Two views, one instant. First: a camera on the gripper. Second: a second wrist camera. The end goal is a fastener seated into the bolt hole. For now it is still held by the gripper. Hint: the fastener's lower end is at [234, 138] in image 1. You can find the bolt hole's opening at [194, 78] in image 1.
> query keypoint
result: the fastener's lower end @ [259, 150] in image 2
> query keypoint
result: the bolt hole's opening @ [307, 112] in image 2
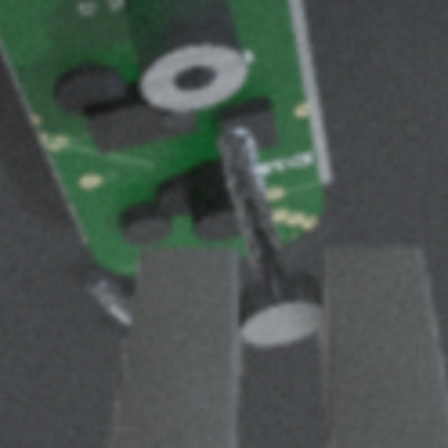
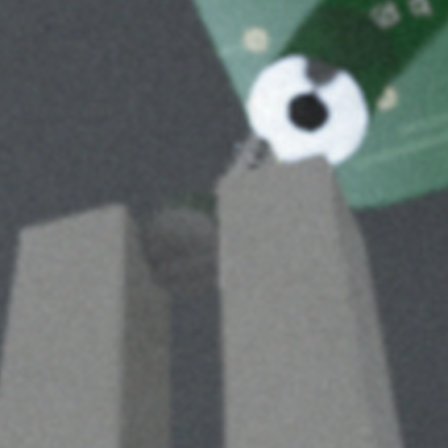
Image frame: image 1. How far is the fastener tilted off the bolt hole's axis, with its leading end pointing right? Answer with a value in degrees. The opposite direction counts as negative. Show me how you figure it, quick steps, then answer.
Leading end at [234, 138]
10 mm back along its center line: [261, 238]
If it were straight, that would be at [259, 238]
The difference has a component of 2.1 px right
At about 12.13 px/mm, that's 2.1 / 12.13 = 0.2 mm
Its tail end leans asin(0.2 / 10) = 1° that way, so its leading end points left
Final answer: -1

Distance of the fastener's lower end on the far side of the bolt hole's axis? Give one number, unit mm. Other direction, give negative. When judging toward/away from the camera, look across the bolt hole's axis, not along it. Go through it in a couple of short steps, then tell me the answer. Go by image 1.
Image 1: leading end at [234, 138], bolt hole at [194, 78]
Image 2: leading end at [259, 150], bolt hole at [307, 112]
Let g be the gap along the axis, d the offset away from image 1's camera, and s the offset to the right in image 1
s ≈ 2.2 mm
In image 1 it looks 5.6 mm out along the axis: 0.83 g + 0.56 d = 5.6
In image 2 it looks 4.4 mm out along the axis: 0.46 g - 0.53 d + 0.71 s = 4.4
Solving: g = 6.5 mm, d = 0.3 mm
Final answer: 0.3

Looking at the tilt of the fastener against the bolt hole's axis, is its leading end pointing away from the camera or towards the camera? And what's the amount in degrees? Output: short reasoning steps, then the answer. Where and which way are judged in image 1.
If it were straight, the fastener would be seen about 58° from end-on
It's seen about 59° from end-on
Its tail end leans 59 - 58 = 1° away from the camera, so its leading end points towards the camera
Final answer: 1° towards
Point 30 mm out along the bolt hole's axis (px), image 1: [267, 387]
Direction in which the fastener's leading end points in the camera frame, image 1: [-0.23, -0.88, 0.43]
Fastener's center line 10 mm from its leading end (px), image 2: [219, 204]
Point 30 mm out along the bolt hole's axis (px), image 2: [196, 288]
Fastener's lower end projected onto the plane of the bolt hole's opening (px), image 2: [281, 116]
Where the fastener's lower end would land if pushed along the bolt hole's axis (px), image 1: [219, 75]
